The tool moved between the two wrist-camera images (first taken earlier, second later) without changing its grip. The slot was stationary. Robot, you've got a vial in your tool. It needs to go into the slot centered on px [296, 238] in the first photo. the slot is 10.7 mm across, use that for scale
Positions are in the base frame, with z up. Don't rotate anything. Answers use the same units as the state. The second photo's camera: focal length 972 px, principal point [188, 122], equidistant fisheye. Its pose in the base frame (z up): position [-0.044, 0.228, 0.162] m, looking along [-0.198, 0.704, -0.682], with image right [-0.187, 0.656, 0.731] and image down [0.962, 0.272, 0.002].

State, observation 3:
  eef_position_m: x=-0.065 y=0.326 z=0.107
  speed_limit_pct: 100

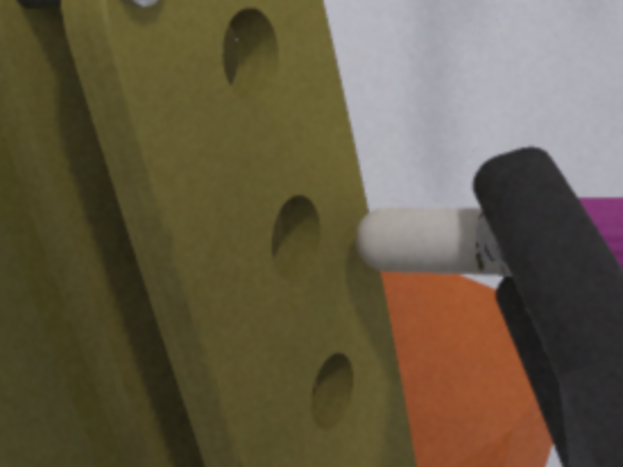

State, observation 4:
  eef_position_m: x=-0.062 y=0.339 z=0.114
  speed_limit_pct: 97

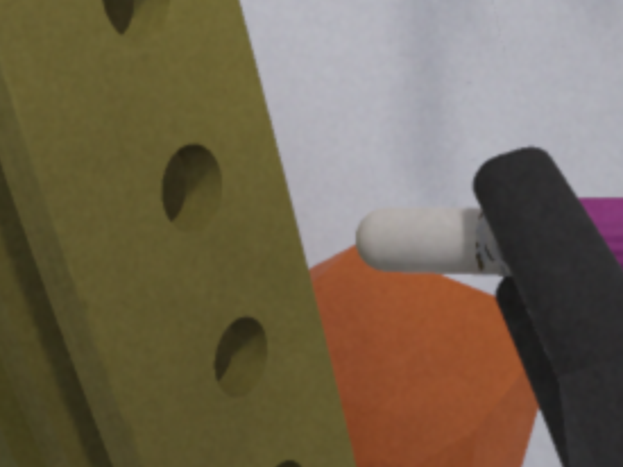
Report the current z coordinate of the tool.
0.114 m
